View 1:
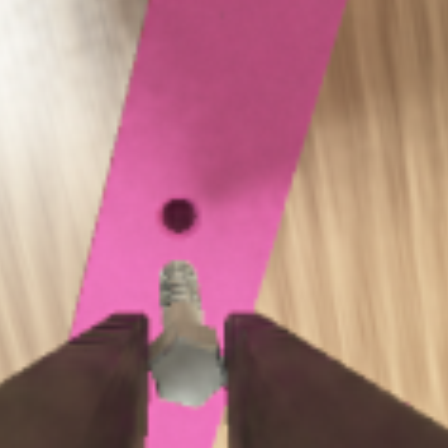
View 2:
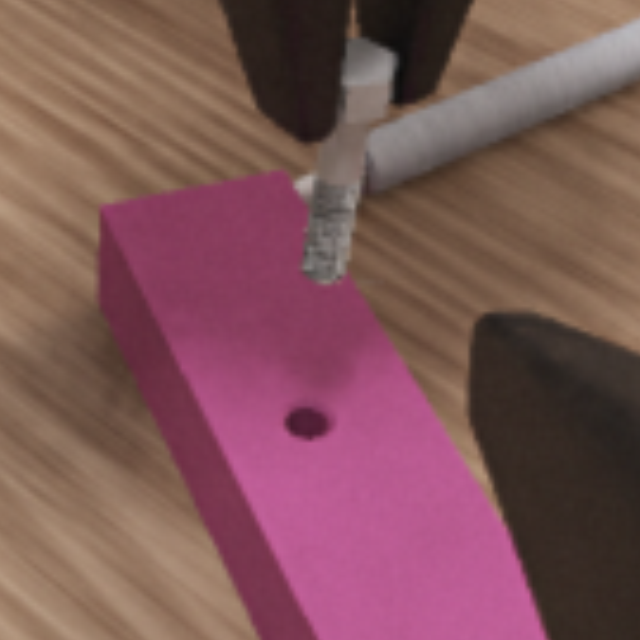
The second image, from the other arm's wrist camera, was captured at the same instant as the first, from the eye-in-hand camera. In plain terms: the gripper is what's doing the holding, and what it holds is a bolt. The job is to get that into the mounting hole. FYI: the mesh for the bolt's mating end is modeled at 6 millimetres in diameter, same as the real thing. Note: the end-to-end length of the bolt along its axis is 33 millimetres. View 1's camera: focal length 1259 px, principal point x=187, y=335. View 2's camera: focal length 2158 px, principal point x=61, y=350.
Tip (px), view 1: x=177, y=277
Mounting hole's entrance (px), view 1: x=178, y=217
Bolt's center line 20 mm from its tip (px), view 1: x=183, y=332
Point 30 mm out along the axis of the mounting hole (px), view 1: x=177, y=285
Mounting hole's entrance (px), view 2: x=307, y=419
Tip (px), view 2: x=323, y=270
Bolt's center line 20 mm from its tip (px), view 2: x=342, y=145
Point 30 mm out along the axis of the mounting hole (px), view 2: x=325, y=254
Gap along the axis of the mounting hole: 27 mm
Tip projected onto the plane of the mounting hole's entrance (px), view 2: x=306, y=418
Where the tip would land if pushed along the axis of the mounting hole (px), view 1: x=178, y=216

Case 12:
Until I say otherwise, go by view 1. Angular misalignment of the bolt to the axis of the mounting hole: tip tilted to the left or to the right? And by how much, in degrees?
3° left

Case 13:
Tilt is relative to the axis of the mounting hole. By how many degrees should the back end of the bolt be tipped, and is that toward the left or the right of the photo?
3°, toward the left.

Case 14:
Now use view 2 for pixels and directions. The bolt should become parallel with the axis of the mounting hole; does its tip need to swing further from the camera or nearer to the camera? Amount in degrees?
2° further
